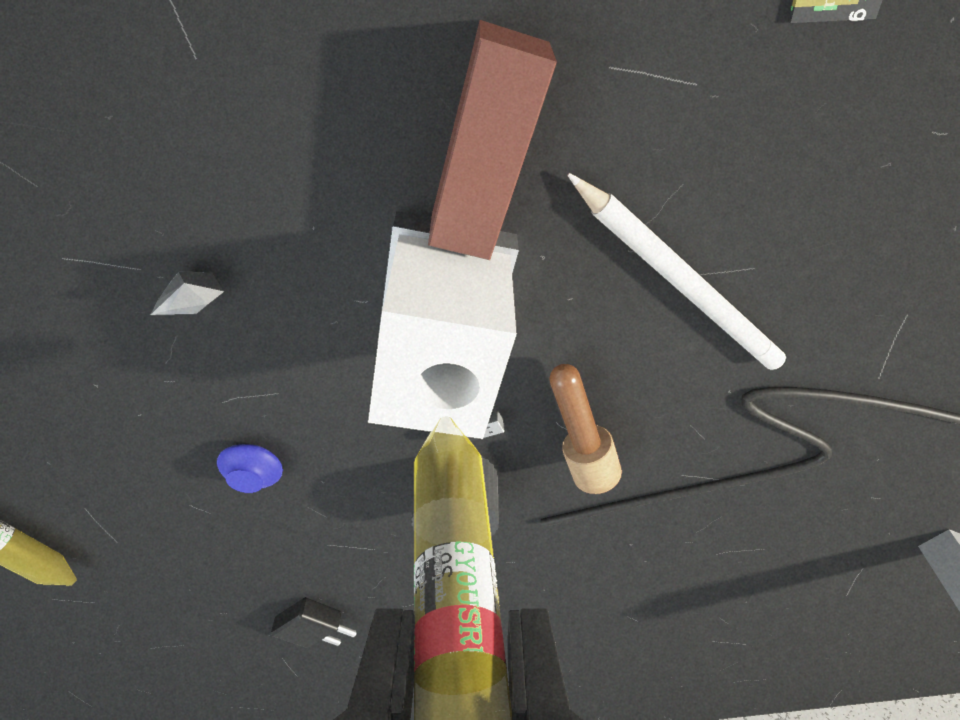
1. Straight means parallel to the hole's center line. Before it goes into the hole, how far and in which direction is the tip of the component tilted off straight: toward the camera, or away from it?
4° away from the camera
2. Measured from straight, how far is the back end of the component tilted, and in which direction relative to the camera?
4°, toward the camera
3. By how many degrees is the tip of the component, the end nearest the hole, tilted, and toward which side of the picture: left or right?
5° to the left
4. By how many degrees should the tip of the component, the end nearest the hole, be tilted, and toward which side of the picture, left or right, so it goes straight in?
5° to the right
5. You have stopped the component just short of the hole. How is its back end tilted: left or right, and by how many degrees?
Right, 5°
